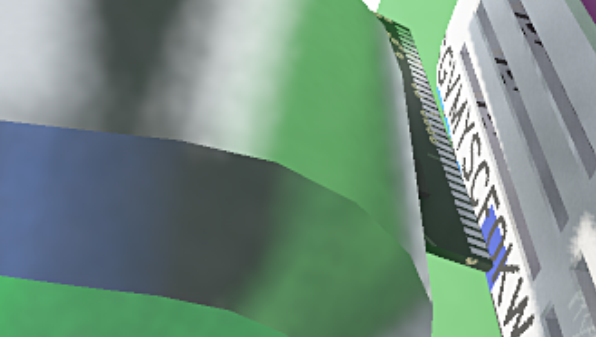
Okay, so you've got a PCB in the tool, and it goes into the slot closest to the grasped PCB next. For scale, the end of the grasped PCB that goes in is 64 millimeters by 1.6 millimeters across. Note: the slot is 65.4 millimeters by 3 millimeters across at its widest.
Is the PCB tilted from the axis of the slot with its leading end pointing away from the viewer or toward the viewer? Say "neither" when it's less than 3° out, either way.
away

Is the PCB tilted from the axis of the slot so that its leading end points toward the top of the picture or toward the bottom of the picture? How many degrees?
down, 11°

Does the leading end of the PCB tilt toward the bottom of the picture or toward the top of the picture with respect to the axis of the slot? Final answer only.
down
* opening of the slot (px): [491, 141]
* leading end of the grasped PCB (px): [443, 131]
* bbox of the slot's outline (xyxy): [457, 39, 539, 282]
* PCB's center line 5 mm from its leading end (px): [420, 121]
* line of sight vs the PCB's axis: 58°
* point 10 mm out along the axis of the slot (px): [438, 131]
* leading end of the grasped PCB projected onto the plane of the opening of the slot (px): [491, 140]
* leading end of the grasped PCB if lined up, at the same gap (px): [443, 132]
